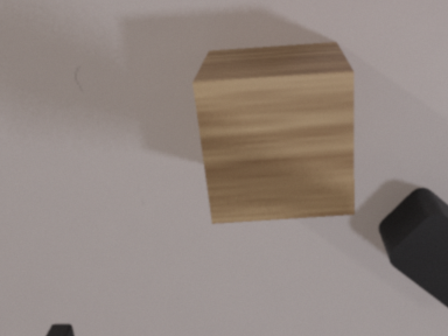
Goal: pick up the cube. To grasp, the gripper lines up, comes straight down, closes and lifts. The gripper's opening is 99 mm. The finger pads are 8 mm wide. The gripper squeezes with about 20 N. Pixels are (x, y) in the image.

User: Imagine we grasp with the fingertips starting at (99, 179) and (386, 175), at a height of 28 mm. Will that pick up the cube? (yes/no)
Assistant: yes
